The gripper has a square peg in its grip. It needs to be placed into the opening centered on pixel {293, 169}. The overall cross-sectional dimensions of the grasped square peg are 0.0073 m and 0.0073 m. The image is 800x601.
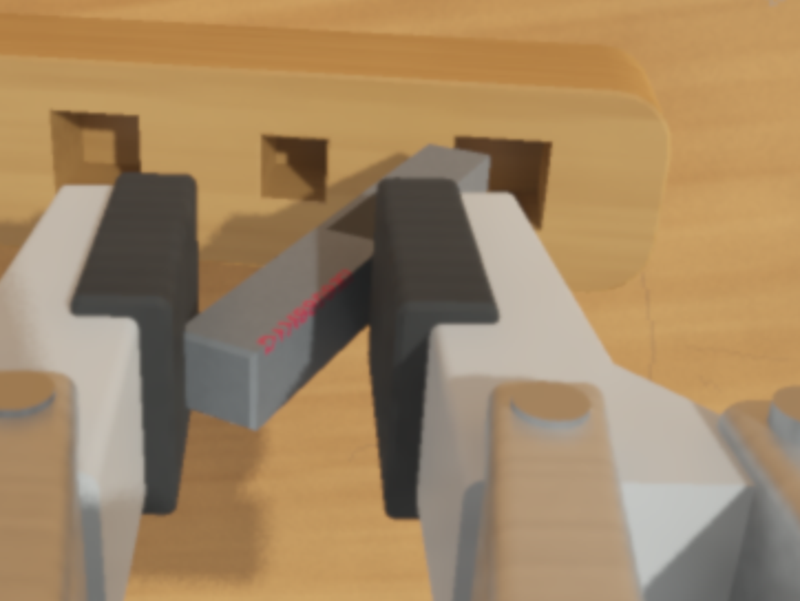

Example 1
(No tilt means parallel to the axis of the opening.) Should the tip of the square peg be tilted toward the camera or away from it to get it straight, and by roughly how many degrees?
Away from the camera, 4°
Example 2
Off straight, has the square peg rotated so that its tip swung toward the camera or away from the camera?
Toward the camera
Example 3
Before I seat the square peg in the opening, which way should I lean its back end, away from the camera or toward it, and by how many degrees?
Toward the camera, by 4 degrees.
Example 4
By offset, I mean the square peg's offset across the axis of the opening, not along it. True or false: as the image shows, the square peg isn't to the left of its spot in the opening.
True
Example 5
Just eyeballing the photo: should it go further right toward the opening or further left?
It should go further left.
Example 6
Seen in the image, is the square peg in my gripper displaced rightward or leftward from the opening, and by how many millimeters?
Rightward, 18.9 mm
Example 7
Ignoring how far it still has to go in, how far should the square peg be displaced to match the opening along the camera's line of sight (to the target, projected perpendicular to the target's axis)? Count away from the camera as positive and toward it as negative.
+6.3 mm
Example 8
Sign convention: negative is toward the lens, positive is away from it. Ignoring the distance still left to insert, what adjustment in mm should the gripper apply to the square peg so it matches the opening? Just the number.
6.3
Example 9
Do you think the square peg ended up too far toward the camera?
Yes
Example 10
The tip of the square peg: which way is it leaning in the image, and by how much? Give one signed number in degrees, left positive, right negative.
-20°
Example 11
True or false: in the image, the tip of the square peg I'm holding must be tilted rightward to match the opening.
False
